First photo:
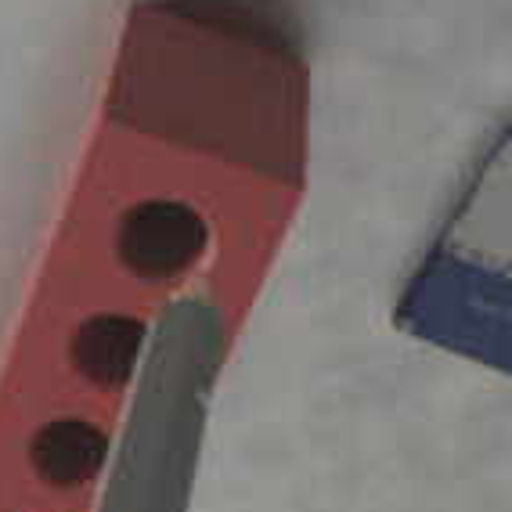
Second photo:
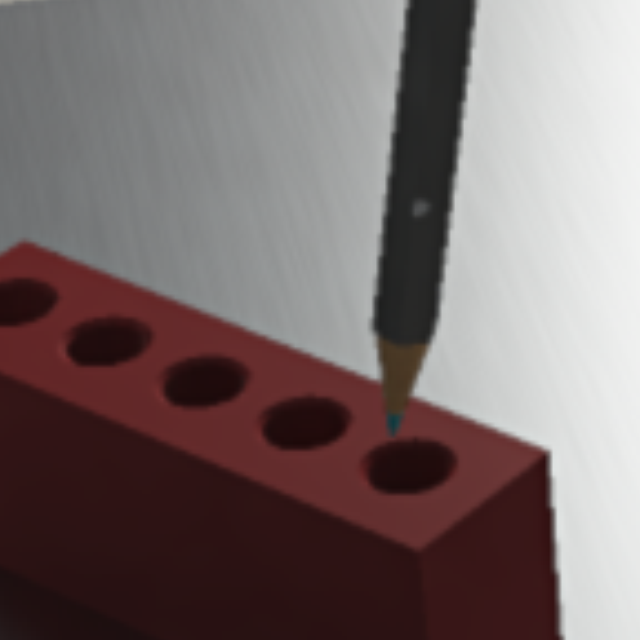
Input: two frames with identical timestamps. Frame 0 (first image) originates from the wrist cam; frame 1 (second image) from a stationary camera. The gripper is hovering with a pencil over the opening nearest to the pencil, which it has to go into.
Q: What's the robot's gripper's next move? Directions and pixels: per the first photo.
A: Swing the pencil's back end 2.7 degrees right and 9.8 degrees away from the camera, pivoting on its leading end. Shift the pencil 5.5 mm left and 1.2 mm away from the camera. Then slide it straight in.
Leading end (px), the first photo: (200, 275)
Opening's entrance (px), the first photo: (165, 241)
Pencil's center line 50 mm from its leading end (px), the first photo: (158, 436)
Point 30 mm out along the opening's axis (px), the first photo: (145, 358)
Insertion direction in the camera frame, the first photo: [0.16, -0.51, 0.85]
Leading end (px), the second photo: (392, 434)
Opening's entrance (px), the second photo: (408, 466)
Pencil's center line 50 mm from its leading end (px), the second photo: (425, 147)
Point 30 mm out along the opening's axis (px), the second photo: (391, 298)
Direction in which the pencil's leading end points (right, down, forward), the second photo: [-0.19, 0.81, 0.55]
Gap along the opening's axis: 9.7 mm
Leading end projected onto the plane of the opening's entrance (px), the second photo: (397, 487)
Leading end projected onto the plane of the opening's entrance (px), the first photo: (204, 240)

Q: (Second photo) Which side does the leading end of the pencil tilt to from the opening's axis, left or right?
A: Left

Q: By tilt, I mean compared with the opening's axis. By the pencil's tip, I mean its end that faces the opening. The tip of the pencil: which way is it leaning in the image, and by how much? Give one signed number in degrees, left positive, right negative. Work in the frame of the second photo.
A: 9.8°

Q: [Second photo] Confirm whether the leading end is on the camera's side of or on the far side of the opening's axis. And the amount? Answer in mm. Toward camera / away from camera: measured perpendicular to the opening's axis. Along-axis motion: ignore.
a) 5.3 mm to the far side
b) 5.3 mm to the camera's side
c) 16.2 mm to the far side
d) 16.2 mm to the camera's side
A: b

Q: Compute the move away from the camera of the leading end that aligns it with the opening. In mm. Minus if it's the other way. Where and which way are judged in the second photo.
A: +5.3
